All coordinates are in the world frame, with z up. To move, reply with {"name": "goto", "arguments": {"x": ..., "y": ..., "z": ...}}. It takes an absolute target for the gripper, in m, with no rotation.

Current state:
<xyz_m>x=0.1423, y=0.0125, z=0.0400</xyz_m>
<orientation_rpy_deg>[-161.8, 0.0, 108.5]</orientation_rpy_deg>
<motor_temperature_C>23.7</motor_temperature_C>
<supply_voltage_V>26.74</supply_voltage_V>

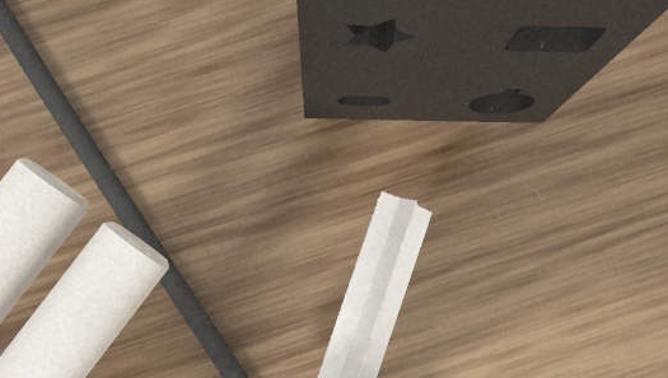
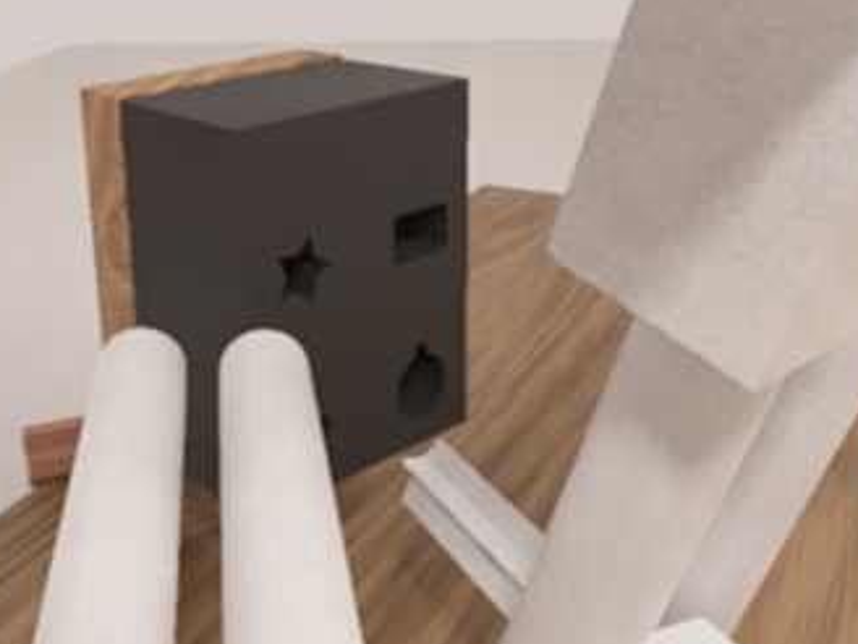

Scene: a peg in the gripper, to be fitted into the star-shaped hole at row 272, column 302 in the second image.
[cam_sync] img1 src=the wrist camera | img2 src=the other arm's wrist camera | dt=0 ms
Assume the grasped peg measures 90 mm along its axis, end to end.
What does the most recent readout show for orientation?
[-161.8, 0.0, 108.5]
